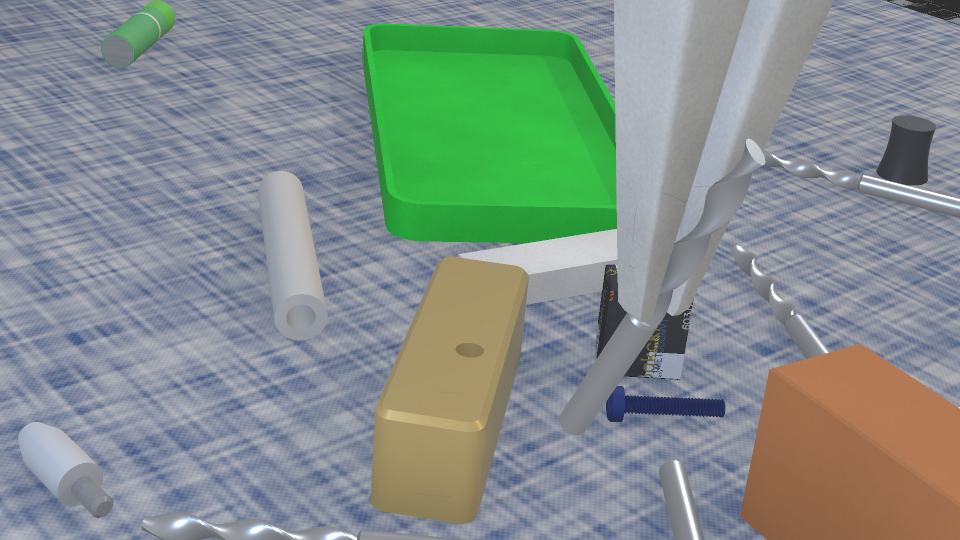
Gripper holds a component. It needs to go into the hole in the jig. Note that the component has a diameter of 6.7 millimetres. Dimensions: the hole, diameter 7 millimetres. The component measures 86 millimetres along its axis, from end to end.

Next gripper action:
Tilt the component's upper end 17 degrees left and 18 degrees farther from the camera, pivoting on its lower end. Shift the component 25.4 mm left and 34.9 mm farther from the camera. Then slide it straight in.
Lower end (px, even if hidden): [571, 424]
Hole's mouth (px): [469, 350]
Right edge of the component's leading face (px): [583, 427]
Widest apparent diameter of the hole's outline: 29 px
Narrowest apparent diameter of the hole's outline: 14 px
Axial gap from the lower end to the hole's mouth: 4.5 mm
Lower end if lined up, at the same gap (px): [471, 334]
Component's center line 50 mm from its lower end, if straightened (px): [598, 220]
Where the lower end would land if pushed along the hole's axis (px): [569, 441]
